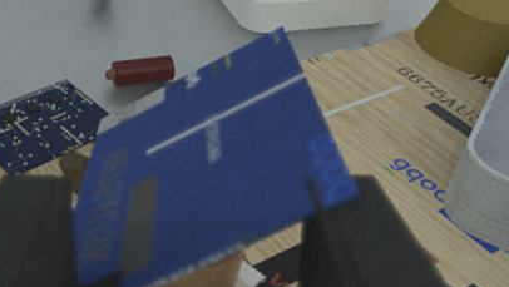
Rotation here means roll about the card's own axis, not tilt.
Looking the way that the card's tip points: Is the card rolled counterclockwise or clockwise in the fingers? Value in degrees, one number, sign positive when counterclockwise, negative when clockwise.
29

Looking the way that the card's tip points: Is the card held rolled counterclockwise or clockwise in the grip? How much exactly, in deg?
29° counterclockwise

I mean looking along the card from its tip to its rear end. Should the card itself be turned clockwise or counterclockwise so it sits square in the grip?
counterclockwise
